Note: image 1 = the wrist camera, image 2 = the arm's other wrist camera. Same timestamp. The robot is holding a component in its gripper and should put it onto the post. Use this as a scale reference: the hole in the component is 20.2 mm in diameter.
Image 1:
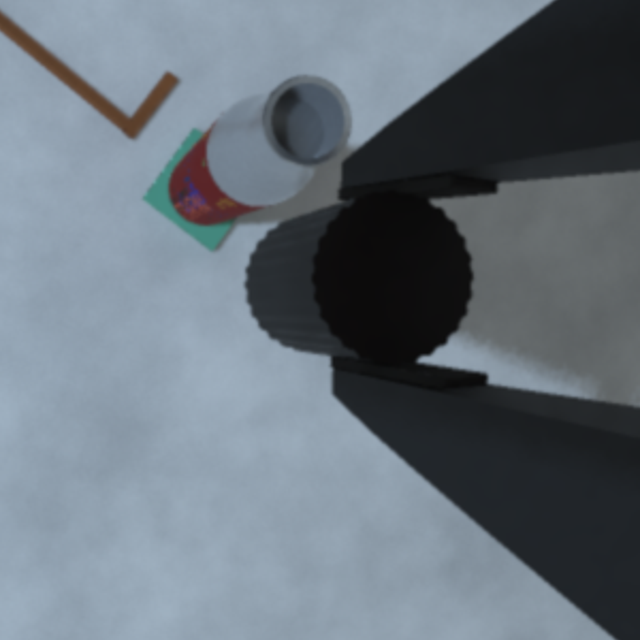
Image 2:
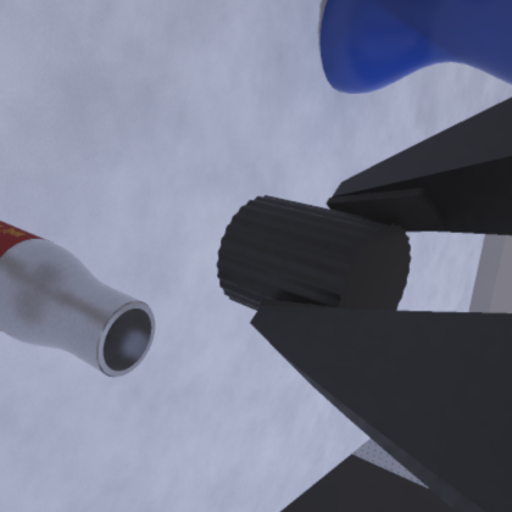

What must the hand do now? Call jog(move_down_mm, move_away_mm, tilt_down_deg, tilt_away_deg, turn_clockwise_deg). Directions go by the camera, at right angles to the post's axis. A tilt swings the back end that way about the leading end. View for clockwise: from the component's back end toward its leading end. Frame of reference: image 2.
jog(30.1, -14.5, -1, 6, 0)
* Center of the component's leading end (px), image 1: (309, 284)
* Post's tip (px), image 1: (307, 120)
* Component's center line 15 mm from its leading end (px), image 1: (347, 281)
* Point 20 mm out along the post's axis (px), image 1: (344, 96)
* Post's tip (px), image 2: (128, 339)
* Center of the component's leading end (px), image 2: (254, 250)
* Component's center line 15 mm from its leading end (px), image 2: (310, 267)
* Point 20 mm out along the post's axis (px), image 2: (196, 375)
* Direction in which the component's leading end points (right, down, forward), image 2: [-0.62, -0.29, 0.73]
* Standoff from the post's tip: 13.1 mm
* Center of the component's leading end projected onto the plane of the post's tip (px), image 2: (210, 236)
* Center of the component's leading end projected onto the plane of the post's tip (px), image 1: (289, 282)
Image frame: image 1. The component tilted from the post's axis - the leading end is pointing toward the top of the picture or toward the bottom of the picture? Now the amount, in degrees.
1.3° down
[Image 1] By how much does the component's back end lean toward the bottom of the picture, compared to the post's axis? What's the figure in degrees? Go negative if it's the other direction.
-1.3
